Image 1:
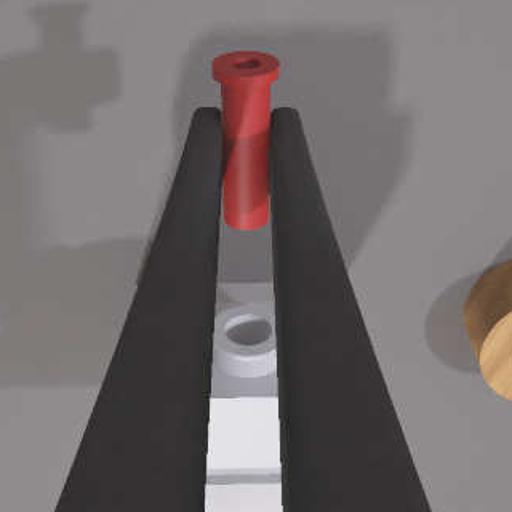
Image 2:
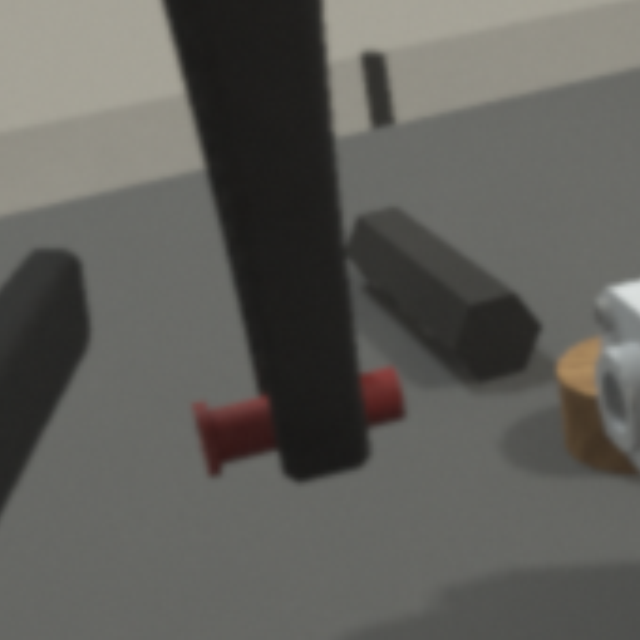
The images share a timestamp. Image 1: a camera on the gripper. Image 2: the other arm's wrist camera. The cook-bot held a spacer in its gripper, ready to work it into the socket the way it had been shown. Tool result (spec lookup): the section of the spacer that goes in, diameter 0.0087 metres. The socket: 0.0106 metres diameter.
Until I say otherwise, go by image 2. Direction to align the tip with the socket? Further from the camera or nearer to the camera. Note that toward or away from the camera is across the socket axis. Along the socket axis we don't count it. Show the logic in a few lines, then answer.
Image 2: tip at (397, 393), socket at (614, 401)
Image 1: tip at (246, 217), socket at (248, 329)
Let g be the gap along the axis, d the offset away from image 2's camera, and s the offset downward in image 2
s ≈ -9.8 mm
In image 2 it looks 33.1 mm out along the axis: 0.95 g + 0.31 d + 0.01 s = 33.1
In image 1 it looks -0.4 mm across the axis (right is positive): 0.88 d - 0.47 s = -0.4
Solving: g = 36.8 mm, d = -5.7 mm
=> further
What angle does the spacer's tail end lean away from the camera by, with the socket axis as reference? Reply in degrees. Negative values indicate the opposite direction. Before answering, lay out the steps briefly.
If it were straight, the spacer would be seen about 80° from end-on
It's seen about 80° from end-on
Its tail end leans 80 - 80 = 0°
=> 0
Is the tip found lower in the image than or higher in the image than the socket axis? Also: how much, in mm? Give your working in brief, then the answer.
Tip at (397, 393), socket at (614, 401)
Gap along the axis ≈ 36.8 mm
Pushed straight in, it lands at (610, 342)
Its miss has a component of 58.9 px toward the top of the picture
Scale that way ≈ 5.98 px/mm
Offset = 58.9 / 5.98 = 9.8 mm
=> higher, 9.8 mm
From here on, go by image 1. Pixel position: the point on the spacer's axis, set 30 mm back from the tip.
(245, 71)
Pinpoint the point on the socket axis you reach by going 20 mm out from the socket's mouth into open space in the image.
(248, 255)
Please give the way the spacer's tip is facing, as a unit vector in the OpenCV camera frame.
[0.01, 0.88, 0.48]
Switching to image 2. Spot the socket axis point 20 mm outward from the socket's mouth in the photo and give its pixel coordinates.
(503, 429)
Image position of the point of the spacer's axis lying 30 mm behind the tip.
(211, 438)
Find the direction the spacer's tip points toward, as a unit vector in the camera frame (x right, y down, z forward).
[0.94, -0.22, 0.25]
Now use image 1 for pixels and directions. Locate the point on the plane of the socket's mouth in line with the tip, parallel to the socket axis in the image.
(246, 364)
